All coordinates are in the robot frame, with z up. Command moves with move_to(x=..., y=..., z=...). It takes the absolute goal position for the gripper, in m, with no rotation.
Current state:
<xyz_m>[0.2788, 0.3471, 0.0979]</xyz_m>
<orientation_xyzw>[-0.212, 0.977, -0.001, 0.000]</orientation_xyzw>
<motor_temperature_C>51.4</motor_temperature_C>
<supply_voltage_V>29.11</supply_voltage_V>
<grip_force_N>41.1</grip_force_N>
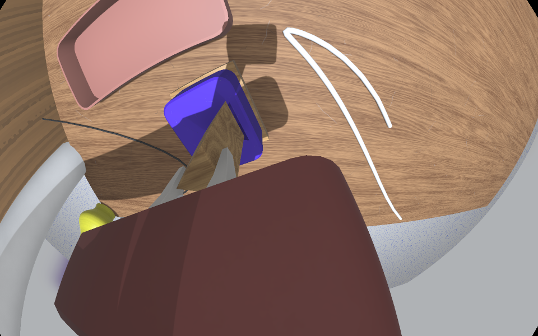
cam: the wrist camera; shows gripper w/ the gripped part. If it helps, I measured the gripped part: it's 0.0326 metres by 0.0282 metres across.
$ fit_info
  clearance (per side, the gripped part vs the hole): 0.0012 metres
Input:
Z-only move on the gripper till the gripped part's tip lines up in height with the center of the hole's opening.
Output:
move_to(x=0.2788, y=0.3471, z=0.0958)
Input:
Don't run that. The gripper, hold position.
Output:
move_to(x=0.2788, y=0.3471, z=0.0979)
